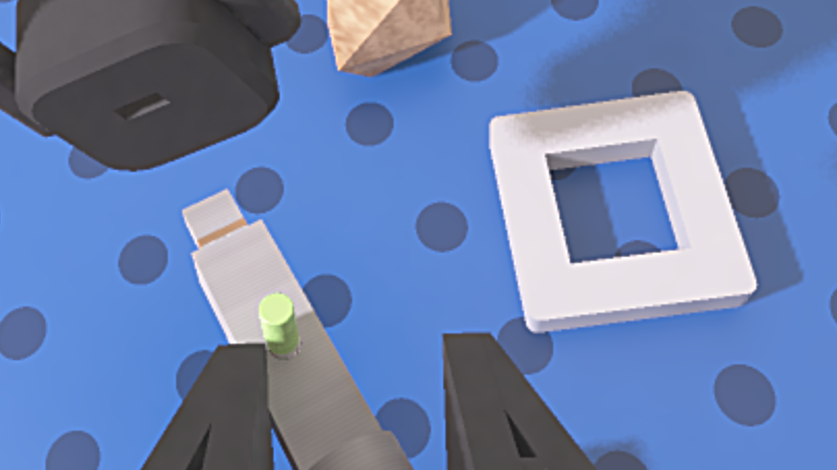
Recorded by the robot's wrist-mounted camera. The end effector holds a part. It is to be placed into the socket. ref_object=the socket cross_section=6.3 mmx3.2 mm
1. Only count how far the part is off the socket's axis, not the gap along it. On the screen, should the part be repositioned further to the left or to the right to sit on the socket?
It should be repositioned further to the left.

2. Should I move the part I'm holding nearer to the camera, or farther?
I should move it farther.

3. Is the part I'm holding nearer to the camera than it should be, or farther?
It's nearer than it should be.

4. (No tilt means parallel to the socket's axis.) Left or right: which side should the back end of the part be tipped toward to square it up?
Left

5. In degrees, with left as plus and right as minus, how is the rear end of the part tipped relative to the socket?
-17°

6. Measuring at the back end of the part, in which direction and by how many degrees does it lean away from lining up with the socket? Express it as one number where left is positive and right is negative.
-17°

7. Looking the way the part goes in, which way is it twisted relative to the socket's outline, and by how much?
Clockwise, 23°

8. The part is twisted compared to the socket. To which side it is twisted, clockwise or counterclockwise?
Clockwise

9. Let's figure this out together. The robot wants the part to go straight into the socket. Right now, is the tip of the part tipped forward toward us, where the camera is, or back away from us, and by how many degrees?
Back away from us, 11 degrees.

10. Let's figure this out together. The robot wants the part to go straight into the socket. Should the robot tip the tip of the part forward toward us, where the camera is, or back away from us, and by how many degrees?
Forward toward us, 11 degrees.
